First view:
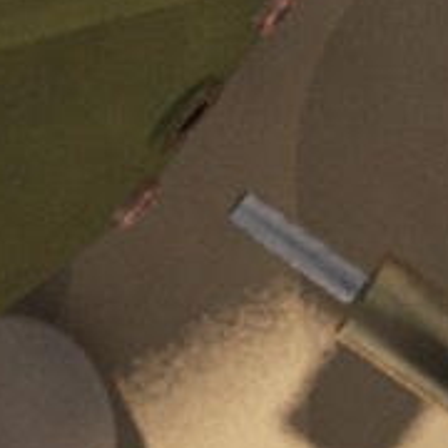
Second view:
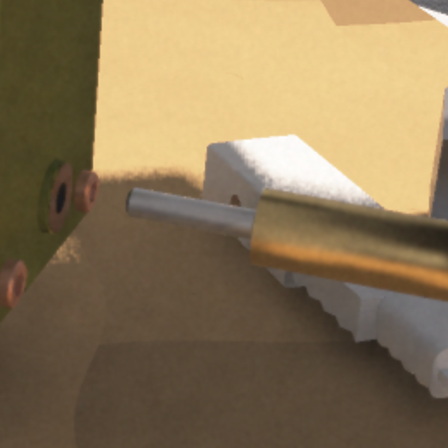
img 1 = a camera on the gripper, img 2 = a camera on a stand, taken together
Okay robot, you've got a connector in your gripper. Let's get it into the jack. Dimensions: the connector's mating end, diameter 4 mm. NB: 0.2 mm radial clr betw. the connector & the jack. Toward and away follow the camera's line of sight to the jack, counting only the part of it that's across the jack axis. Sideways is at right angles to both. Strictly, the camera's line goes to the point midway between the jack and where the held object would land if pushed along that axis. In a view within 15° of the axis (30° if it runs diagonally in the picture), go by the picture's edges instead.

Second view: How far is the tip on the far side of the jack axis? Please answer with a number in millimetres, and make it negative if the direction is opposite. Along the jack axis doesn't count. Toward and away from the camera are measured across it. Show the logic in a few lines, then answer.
The second view: tip at (128, 201), jack at (60, 197)
The first view: tip at (237, 201), jack at (193, 117)
Let g be the gap along the axis, d the offset away from the second view's camera, and s the offset downward in the second view
s ≈ -1.2 mm
In the second view it looks 9.0 mm out along the axis: 0.96 g + 0.28 d = 9.0
In the first view it looks 4.4 mm across the axis (down is positive): -1.0 d - 0.1 s = 4.4
Solving: g = 10.6 mm, d = -4.3 mm
Answer: -4.3
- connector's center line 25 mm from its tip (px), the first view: (411, 324)
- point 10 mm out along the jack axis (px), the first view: (260, 165)
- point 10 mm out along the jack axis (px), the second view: (129, 211)
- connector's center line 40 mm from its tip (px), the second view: (427, 257)
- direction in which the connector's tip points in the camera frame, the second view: [-0.95, -0.17, 0.25]
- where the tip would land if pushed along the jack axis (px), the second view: (54, 187)
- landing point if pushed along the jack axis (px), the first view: (162, 148)
